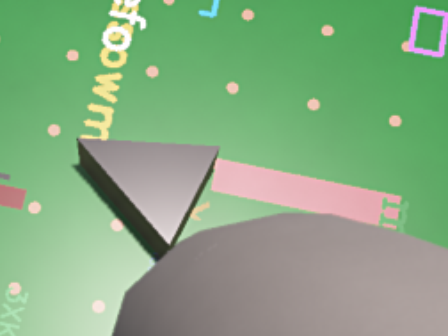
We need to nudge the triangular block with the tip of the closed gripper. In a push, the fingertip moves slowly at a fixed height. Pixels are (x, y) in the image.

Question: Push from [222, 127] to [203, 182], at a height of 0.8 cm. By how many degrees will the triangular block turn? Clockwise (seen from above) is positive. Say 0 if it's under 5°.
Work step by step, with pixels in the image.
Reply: In the image, it goes mostly down.
The center of mass is at [153, 187]. Projected to the push's height, it's at [153, 195].
The push's line passes right of the center of mass.
Pushing down, right of the center of mass, turns it clockwise.
Answer: 30
